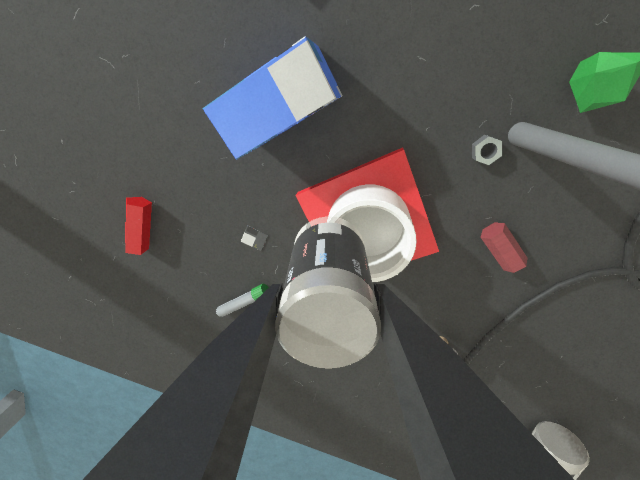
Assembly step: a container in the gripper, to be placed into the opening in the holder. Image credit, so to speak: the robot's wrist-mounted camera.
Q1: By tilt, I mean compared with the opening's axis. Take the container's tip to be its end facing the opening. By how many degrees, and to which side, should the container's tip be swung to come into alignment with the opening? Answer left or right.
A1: 6 degrees, right
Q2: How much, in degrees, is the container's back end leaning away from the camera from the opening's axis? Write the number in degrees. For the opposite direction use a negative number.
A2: -1
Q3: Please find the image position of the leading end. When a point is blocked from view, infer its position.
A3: (329, 247)
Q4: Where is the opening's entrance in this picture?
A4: (368, 243)
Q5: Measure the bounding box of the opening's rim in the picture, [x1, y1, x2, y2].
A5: [331, 208, 407, 275]
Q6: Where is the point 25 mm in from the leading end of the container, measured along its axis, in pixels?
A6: (328, 267)
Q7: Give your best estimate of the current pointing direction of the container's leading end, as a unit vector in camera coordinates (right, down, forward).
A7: [0.01, -0.43, 0.90]
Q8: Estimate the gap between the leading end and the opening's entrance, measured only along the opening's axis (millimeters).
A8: 9.8
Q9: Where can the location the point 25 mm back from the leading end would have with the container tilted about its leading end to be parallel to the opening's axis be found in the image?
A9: (324, 268)
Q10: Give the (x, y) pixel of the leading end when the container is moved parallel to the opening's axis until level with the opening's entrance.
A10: (330, 241)
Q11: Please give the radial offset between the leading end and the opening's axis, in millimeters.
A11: 25.2
